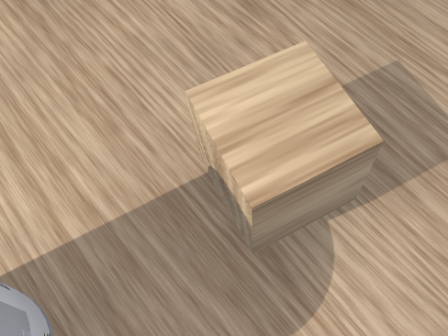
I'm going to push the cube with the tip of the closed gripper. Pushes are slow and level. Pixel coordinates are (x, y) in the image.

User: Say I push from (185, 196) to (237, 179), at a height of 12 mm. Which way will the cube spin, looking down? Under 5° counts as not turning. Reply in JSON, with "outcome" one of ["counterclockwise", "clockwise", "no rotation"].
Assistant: {"outcome": "no rotation"}
